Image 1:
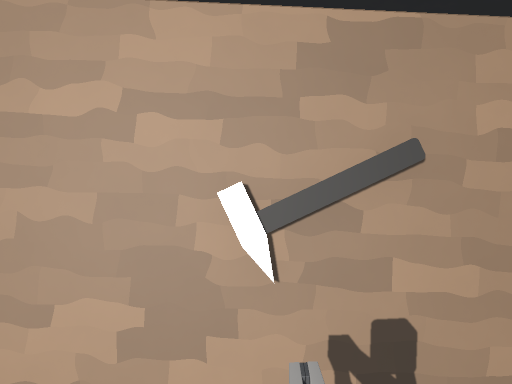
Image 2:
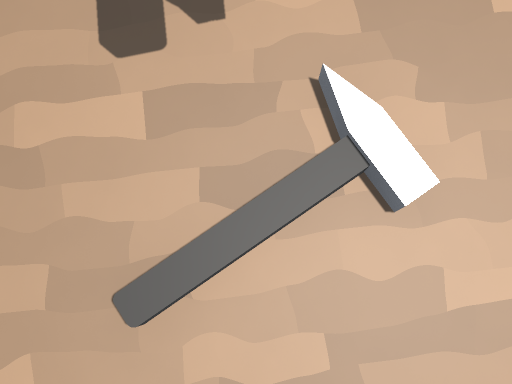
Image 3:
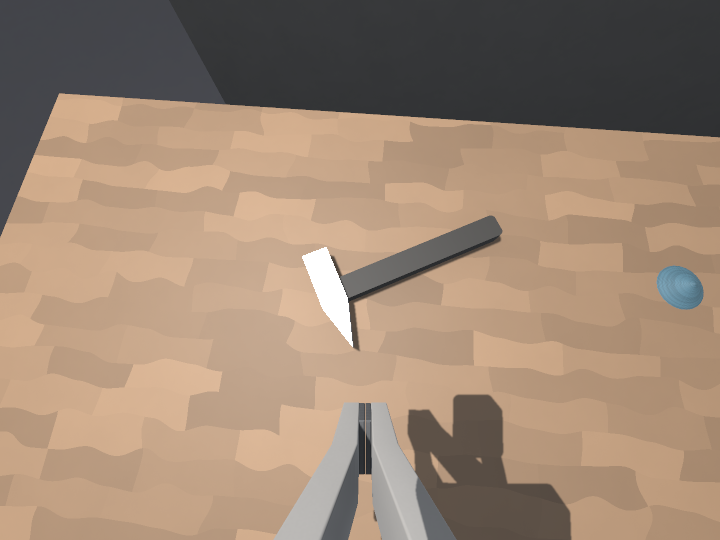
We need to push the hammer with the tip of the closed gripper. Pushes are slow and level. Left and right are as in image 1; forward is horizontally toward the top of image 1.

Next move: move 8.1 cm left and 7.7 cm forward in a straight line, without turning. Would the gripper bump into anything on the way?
No.
